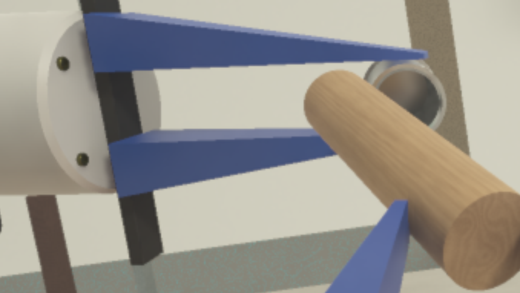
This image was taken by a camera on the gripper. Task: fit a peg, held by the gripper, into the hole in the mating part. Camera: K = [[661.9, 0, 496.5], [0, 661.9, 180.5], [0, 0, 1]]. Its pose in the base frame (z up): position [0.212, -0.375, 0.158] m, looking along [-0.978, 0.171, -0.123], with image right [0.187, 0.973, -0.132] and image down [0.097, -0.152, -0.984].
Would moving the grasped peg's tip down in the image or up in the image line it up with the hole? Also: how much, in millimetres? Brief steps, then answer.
Tip at [338, 104], hole at [407, 103]
Gap along the axis ≈ 16.5 mm
Pushed straight in, it lands at [339, 97]
Its miss has a component of 7.5 px up in the image
Scale that way ≈ 3.0 px/mm
Offset = 7.5 / 3.0 = 2.5 mm
Answer: 2.5 mm down
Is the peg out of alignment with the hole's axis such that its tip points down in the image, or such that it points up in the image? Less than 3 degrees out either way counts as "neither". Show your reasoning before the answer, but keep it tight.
Tip at [338, 104]
50 mm back along its center line: [401, 160]
If it were straight, that would be at [333, 132]
The difference has a component of 33.8 px down in the image
At about 4.09 px/mm, that's 33.8 / 4.09 = 8.3 mm
Its tail end leans asin(8.3 / 50) = 10° that way, so its tip points up in the image
Answer: up
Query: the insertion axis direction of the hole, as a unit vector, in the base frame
[-0.99, 0.00, 0.15]
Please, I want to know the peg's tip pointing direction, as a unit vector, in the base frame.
[-0.90, -0.30, 0.33]
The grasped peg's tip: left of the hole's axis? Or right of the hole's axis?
left
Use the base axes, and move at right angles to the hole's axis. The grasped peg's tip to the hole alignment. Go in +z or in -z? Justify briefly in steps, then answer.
Move right ≈ 22.2 mm, along [-0.02, 0.99, -0.10]
Move down in the image ≈ 2.5 mm, along [-0.15, -0.10, -0.98]
z: 22.2 × -0.1 + 2.5 × -0.98 = -4.7 mm
Answer: -z
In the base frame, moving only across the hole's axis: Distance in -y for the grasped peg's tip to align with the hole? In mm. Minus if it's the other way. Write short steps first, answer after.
Move right ≈ 22.2 mm, along [-0.02, 0.99, -0.10]
Move down in the image ≈ 2.5 mm, along [-0.15, -0.10, -0.98]
y: 22.2 × 0.99 + 2.5 × -0.1 = 21.7 mm
Answer: -21.7
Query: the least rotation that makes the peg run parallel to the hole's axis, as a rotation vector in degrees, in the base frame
[-3, -12, -17]
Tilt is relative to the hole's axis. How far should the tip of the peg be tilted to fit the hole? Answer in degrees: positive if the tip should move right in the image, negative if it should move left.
+18°
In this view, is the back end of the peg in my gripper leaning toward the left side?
No
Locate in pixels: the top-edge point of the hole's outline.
[406, 70]
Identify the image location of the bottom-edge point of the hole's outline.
[408, 134]
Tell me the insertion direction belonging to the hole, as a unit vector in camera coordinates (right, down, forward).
[-0.20, -0.24, 0.95]
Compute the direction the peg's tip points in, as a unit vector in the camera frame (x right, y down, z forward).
[-0.50, -0.37, 0.78]
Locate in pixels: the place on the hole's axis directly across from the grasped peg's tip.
[411, 110]
